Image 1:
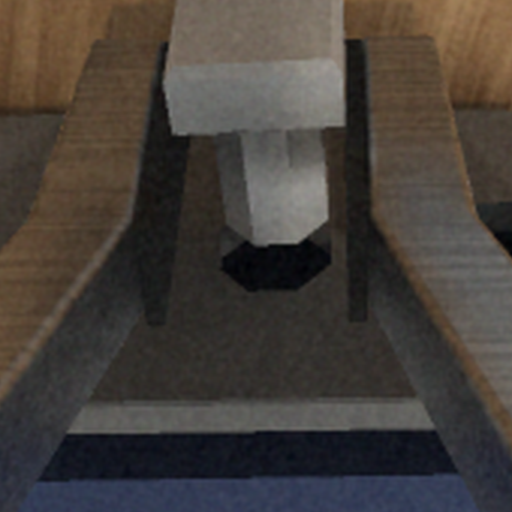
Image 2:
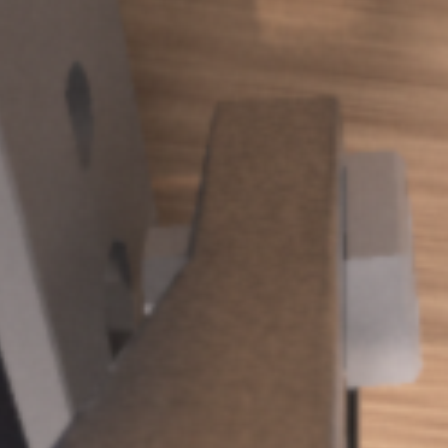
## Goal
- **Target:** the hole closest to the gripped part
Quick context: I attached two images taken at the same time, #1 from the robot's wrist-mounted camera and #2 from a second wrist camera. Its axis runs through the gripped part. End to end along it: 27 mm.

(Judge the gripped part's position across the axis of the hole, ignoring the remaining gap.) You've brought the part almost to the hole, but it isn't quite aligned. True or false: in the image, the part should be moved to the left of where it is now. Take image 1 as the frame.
True
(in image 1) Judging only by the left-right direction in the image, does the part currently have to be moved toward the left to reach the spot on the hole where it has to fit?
Yes
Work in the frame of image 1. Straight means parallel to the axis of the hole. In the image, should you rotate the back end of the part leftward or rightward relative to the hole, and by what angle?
Rightward, 3°
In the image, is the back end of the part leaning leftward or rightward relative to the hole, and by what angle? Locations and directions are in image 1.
Leftward, 3°
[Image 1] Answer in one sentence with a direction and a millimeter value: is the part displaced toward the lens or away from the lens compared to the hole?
It is displaced 2.9 mm away from the lens.
